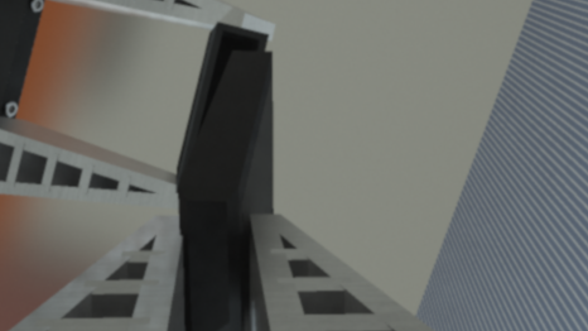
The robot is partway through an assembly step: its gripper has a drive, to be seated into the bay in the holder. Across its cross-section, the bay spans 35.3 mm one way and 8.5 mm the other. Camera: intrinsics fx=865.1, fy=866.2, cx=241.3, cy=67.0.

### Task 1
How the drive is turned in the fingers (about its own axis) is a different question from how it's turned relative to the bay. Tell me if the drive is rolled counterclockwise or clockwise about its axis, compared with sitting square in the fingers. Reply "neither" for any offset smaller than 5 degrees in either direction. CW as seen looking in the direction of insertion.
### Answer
neither
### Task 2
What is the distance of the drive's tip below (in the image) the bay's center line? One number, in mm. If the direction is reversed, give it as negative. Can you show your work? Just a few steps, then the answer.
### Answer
Tip at (254, 134), bay at (222, 113)
Gap along the axis ≈ 23.5 mm
Pushed straight in, it lands at (244, 127)
Its miss has a component of 14.2 px down in the image
Scale that way ≈ 4.58 px/mm
Offset = 14.2 / 4.58 = 3.1 mm
Answer: 3.1
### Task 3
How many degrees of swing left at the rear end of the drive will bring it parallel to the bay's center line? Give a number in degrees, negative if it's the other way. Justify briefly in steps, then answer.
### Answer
Tip at (254, 134)
50 mm back along its center line: (221, 270)
If it were straight, that would be at (287, 160)
The difference has a component of 63.6 px left
At about 7.35 px/mm, that's 63.6 / 7.35 = 8.7 mm
Its rear end leans asin(8.7 / 50) = 10° that way, so its tip points right
Answer: -10
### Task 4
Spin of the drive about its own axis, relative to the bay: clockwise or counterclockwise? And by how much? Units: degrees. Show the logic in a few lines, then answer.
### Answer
Across its tip, its midline runs from (241, 134) to (266, 135)
Matched to the bay, that would run from (242, 131) to (266, 138)
So it's rolled about 14° counterclockwise
Answer: Counterclockwise, 14 degrees
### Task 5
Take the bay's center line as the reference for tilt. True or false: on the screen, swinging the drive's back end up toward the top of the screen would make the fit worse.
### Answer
False
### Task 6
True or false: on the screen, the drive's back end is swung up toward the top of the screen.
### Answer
False
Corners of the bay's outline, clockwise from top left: (223, 30), (260, 39), (222, 196), (184, 187)
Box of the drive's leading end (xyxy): [240, 55, 267, 209]
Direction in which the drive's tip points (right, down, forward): [0.10, -0.30, 0.95]
